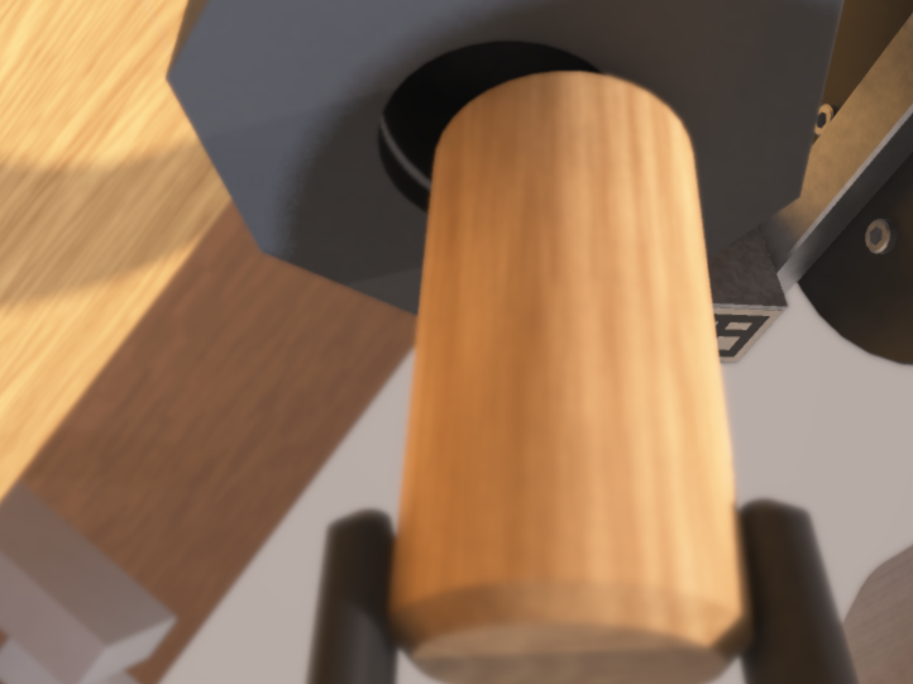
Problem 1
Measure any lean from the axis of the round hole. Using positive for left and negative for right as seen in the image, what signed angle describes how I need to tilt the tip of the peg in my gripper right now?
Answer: 3°
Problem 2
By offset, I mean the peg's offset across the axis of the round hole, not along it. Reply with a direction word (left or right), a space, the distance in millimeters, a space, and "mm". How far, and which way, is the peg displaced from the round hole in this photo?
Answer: right 6 mm
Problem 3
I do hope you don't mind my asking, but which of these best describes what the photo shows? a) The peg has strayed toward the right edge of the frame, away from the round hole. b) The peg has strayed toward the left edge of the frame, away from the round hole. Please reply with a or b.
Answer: a
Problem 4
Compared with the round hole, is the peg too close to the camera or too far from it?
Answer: Too far
